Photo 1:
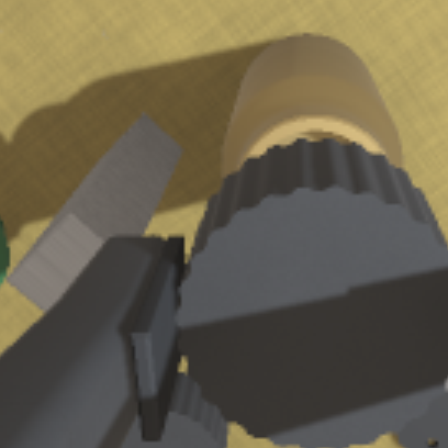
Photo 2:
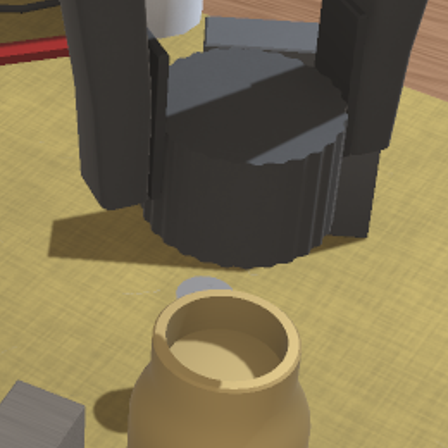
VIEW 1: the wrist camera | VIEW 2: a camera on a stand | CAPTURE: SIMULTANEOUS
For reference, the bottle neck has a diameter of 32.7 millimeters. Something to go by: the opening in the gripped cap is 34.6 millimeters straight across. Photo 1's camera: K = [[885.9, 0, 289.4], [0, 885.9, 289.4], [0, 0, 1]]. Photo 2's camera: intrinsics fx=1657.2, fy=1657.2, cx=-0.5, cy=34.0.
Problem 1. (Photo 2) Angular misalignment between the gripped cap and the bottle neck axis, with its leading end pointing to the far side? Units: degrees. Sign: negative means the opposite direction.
0
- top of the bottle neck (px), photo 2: [226, 337]
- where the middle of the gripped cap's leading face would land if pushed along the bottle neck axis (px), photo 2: [223, 335]
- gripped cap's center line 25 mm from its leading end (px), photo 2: [245, 107]
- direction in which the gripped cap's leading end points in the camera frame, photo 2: [0.00, 0.84, 0.55]
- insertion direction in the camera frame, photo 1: [0.00, -0.39, 0.92]
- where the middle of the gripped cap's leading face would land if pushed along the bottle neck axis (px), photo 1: [312, 192]

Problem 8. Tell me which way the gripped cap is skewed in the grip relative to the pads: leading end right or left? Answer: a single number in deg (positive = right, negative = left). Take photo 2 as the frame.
0
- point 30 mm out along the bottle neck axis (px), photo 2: [237, 231]
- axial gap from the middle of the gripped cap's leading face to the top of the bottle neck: 36.6 mm
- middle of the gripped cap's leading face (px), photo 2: [236, 205]
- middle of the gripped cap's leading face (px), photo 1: [317, 258]
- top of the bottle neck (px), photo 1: [314, 196]
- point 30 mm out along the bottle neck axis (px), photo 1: [318, 248]
